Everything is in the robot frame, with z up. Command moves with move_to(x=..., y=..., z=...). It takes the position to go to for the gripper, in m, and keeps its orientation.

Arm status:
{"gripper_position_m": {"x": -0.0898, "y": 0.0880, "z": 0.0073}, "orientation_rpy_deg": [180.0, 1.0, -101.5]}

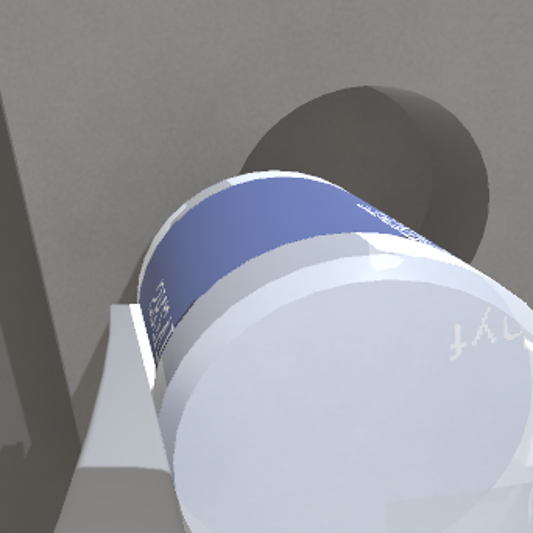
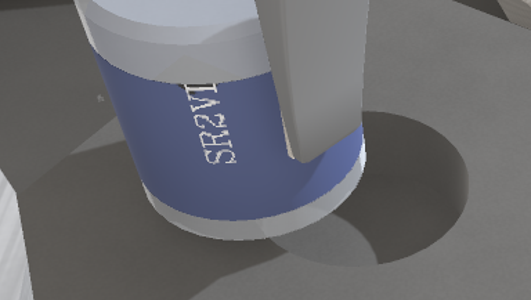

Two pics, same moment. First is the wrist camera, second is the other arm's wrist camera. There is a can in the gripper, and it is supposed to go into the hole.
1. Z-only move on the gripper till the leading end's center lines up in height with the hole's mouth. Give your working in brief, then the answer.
Now at {"x": -0.0898, "y": 0.0880, "z": 0.0073}
Move by {"x": 0.0000, "y": 0.0000, "z": -0.0029}
x: -0.0898 + 0.0000 = -0.0898
y: 0.0880 + 0.0000 = 0.0880
z: 0.0073 - 0.0029 = 0.0044
Answer: move_to(x=-0.0898, y=0.0880, z=0.0044)
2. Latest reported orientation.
[180.0, 1.0, -101.5]
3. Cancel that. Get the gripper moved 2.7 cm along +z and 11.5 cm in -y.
move_to(x=-0.0898, y=-0.0270, z=0.0343)
